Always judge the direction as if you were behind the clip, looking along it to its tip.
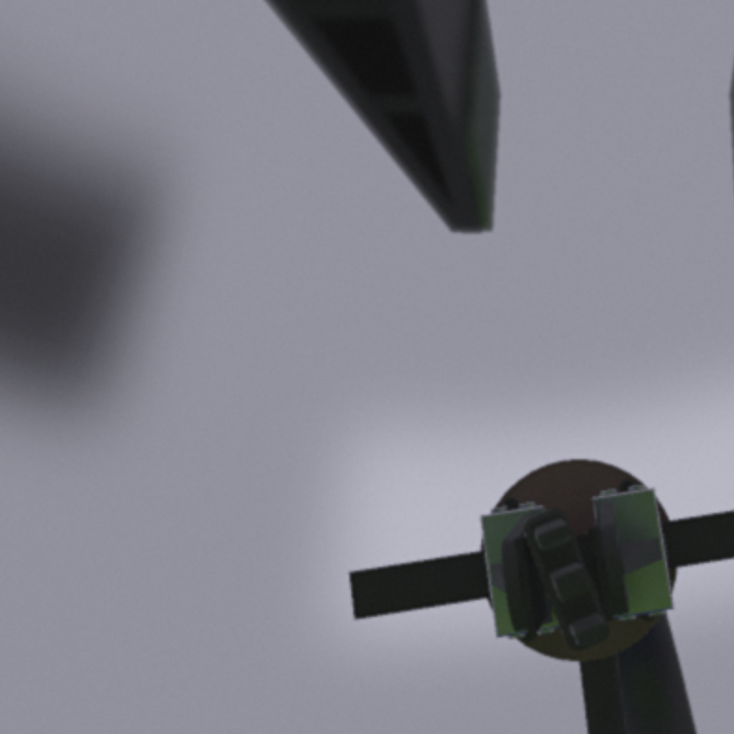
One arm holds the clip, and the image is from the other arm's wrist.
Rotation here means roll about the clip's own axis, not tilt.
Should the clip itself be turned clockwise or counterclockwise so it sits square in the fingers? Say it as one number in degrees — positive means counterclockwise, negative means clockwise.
13
